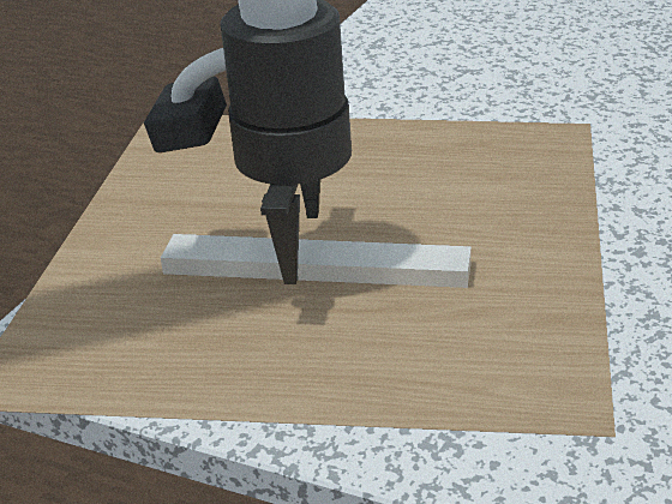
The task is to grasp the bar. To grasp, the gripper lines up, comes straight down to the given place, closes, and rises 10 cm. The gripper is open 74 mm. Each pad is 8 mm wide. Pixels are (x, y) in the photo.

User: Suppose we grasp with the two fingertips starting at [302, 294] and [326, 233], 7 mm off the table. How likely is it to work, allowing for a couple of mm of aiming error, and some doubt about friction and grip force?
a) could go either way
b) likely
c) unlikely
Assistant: b
